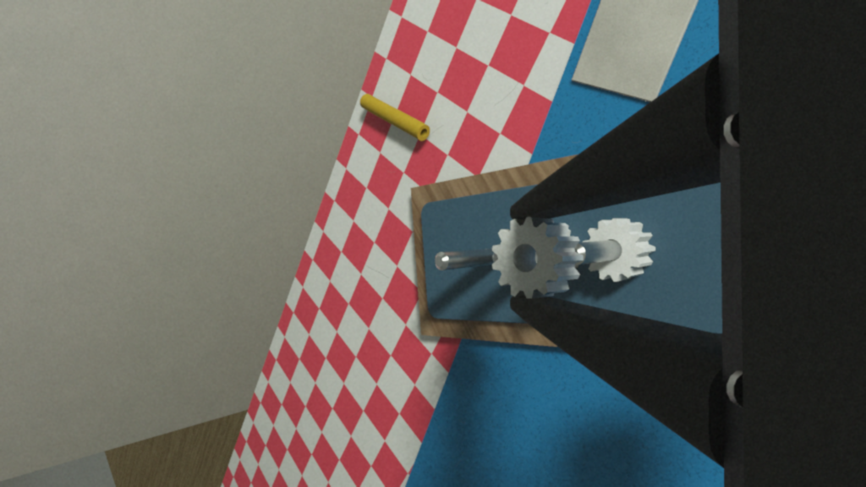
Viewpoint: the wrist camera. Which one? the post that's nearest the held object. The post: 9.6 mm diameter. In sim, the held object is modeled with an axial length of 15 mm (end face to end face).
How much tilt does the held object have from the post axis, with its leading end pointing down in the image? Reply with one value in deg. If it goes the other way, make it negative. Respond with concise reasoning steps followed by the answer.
Leading end at [546, 257]
10 mm back along its center line: [532, 257]
If it were straight, that would be at [532, 258]
The difference has a component of 0.9 px up in the image
At about 2.75 px/mm, that's 0.9 / 2.75 = 0.3 mm
Its rear end leans asin(0.3 / 10) = 2° that way, so its leading end points down in the image
Answer: +2

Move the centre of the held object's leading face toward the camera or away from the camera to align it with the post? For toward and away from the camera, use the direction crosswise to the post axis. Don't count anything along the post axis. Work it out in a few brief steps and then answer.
Leading end at [546, 257], post at [572, 254]
Gap along the axis ≈ 23.3 mm
Pushed straight on, it lands at [576, 253]
Its miss has a component of 4.1 px toward the camera
Scale that way ≈ 2.22 px/mm
Offset = 4.1 / 2.22 = 1.8 mm
Answer: away

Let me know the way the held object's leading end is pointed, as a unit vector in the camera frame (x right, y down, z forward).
[0.68, 0.00, 0.73]

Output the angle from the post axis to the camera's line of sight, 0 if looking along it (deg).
28°

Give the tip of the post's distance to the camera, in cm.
21.7 cm

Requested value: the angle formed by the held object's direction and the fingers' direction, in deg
50°

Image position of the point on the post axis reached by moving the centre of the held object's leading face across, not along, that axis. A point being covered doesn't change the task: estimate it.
[542, 257]
